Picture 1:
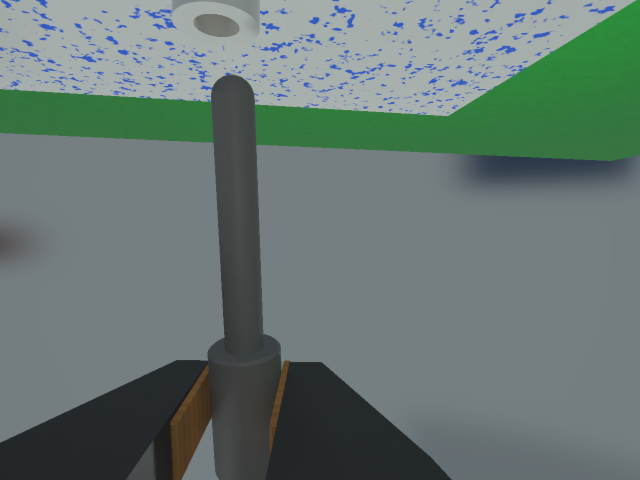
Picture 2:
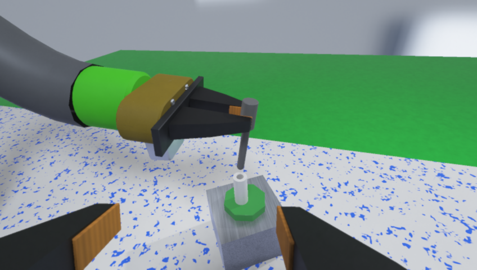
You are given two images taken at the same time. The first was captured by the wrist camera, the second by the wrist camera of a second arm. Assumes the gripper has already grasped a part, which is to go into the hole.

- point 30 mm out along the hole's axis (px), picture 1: [215, 200]
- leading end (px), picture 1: [232, 75]
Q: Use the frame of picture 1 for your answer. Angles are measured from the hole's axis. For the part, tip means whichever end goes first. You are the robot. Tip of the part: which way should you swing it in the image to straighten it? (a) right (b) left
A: a
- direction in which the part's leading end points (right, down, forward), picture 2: [-0.11, 0.84, 0.54]
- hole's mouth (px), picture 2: [239, 176]
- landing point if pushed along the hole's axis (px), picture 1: [232, 26]
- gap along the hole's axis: 8 mm
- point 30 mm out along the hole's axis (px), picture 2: [238, 153]
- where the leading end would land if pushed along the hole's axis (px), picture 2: [240, 174]
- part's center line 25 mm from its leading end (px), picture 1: [238, 219]
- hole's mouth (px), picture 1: [216, 26]
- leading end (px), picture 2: [240, 168]
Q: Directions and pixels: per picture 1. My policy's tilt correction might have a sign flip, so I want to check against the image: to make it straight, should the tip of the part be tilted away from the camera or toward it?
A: The tip should be tilted away from the camera.
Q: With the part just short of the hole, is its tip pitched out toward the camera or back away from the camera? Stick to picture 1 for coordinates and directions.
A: Out toward the camera
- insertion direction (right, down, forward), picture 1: [0.01, -1.00, -0.02]
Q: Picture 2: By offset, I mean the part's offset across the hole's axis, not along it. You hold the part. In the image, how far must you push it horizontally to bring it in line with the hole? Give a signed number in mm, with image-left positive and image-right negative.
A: +1 mm
